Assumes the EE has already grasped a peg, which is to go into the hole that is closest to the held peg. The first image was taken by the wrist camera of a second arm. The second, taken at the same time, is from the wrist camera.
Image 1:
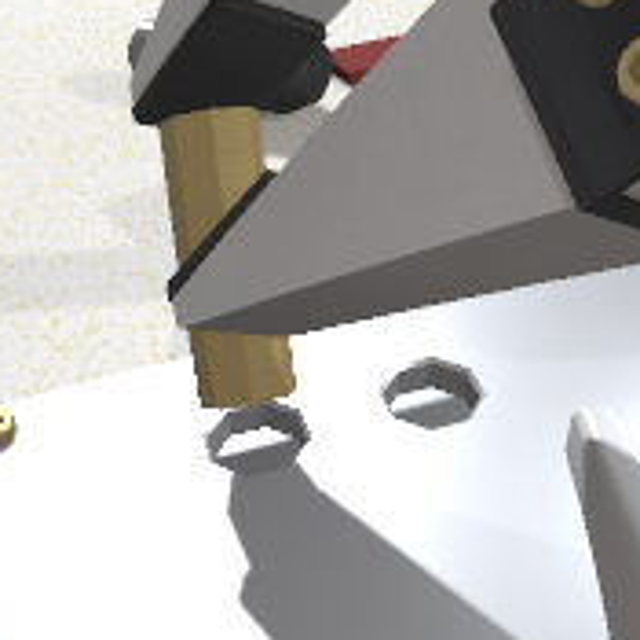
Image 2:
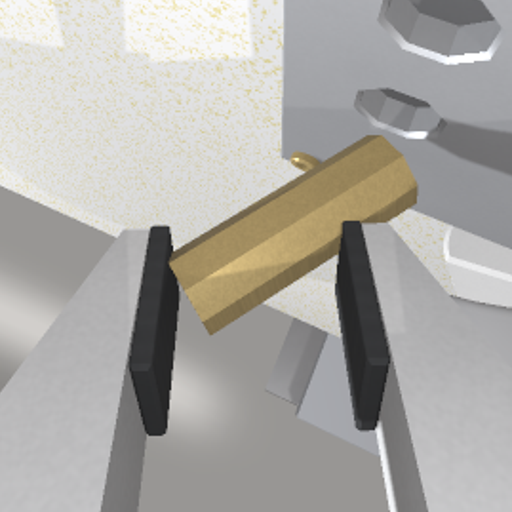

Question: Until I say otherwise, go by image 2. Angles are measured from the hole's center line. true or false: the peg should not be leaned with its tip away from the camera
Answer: true
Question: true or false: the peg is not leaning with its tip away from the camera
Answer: false
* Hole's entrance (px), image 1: x=256, y=435
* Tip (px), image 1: x=249, y=398
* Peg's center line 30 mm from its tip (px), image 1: x=211, y=141
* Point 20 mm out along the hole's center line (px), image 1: x=239, y=305
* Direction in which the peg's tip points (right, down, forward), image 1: [0.13, 0.97, 0.23]
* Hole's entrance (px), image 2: x=398, y=114
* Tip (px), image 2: x=391, y=168
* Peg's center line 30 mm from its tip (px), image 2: x=206, y=283
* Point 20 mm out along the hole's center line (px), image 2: x=349, y=241
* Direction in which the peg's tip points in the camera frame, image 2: [0.85, -0.49, 0.21]
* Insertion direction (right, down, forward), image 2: [0.40, -0.86, 0.32]
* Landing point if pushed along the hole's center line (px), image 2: x=409, y=120
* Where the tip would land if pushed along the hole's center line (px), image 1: x=255, y=446
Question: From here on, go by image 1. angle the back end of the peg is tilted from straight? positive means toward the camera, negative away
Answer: -34°
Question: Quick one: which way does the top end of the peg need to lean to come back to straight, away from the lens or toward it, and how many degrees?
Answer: Toward the lens, 34°
